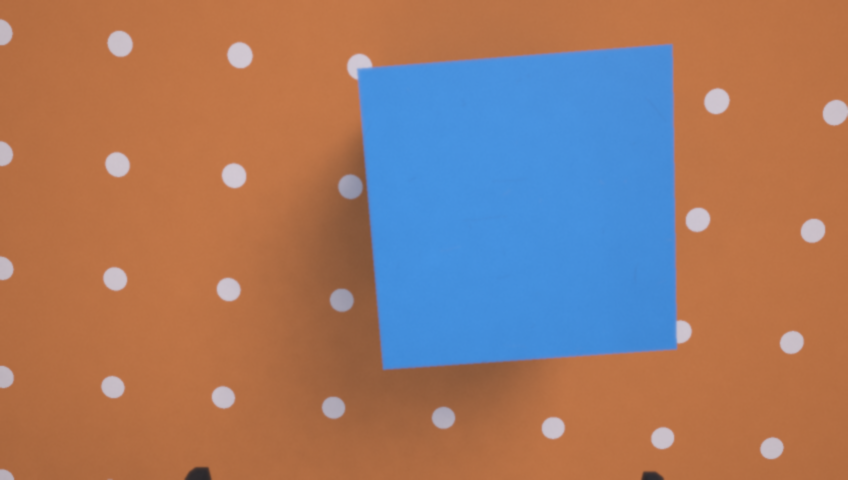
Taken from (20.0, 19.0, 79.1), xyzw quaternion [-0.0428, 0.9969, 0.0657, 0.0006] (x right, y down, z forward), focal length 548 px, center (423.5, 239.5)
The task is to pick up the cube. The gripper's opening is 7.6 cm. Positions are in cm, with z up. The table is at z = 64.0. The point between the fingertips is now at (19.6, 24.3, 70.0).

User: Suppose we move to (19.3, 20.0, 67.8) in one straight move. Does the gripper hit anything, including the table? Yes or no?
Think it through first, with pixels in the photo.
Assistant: Path of the gripper's tip: (425, 475) to (461, 223)
Height above the table: 6.0 cm to 3.8 cm
After 2.4 cm, a finger hits the cube at (645, 341).
Answer: Yes
